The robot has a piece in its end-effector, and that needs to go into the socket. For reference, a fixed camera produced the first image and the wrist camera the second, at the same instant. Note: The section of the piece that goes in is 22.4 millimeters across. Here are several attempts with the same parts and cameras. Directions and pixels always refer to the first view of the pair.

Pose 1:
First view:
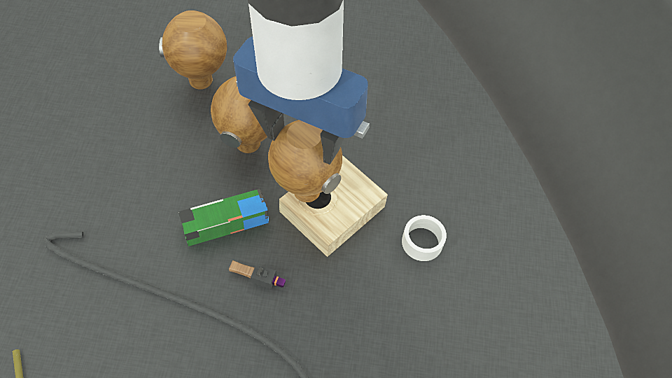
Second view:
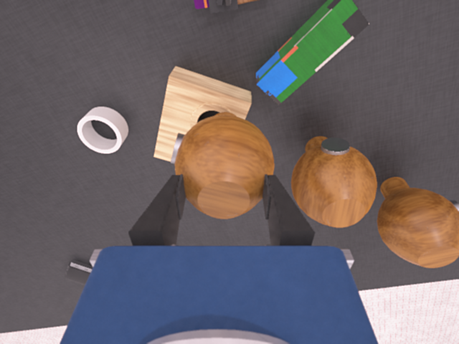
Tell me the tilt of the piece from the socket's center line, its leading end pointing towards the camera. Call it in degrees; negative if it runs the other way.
1
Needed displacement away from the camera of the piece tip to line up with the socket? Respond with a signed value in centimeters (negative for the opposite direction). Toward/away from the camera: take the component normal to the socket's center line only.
-0.4
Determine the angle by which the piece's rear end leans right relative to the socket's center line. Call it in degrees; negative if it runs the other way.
-3

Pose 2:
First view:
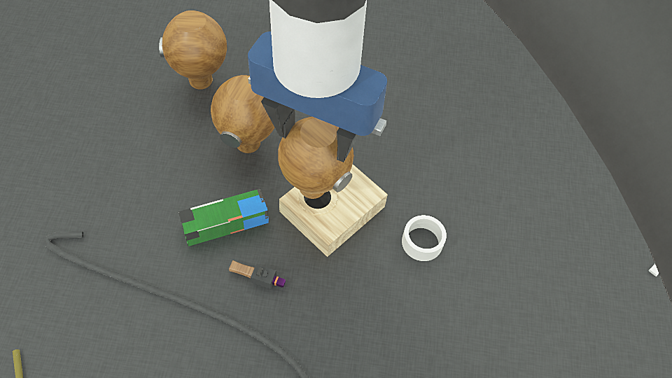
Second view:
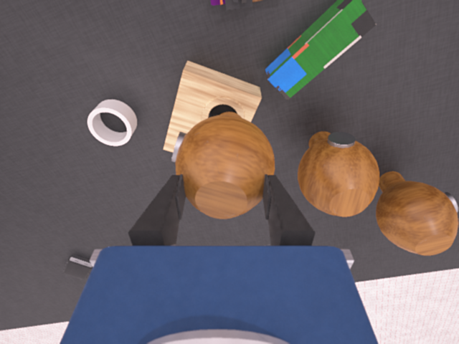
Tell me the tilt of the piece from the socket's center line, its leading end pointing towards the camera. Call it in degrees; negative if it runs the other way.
-1
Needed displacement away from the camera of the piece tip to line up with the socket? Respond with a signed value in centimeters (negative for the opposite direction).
-0.2
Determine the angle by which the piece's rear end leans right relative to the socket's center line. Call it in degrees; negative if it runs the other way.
2
